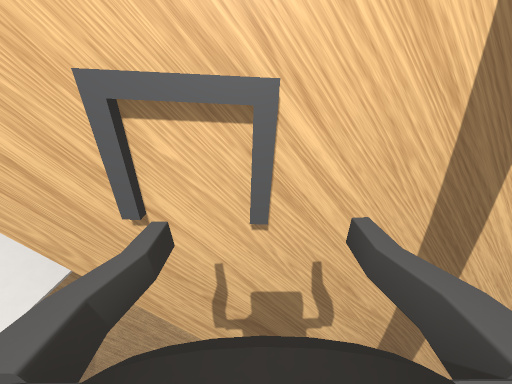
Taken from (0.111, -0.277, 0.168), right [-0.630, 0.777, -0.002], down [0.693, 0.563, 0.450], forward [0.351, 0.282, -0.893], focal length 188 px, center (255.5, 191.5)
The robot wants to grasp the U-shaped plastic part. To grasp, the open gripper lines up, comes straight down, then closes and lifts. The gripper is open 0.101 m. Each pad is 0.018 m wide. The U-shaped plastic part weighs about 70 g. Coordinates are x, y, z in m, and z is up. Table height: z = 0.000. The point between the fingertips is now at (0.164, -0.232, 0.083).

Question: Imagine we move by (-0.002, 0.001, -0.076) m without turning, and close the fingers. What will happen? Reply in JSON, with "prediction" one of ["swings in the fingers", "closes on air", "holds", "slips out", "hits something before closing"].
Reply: {"prediction": "holds"}

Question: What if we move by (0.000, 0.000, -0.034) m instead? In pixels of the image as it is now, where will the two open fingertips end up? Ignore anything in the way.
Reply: (190, 203) and (327, 200)

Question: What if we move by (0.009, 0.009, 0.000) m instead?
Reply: (178, 250) and (346, 247)

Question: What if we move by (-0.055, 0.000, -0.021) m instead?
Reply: (231, 151) and (409, 146)

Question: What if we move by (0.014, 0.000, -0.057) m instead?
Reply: (190, 201) and (306, 199)

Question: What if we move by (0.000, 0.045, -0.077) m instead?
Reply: (242, 206) and (343, 204)

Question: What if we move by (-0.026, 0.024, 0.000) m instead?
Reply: (232, 227) and (414, 224)

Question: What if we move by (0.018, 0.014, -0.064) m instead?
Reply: (204, 208) and (312, 206)

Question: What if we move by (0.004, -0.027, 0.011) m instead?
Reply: (107, 226) and (314, 222)
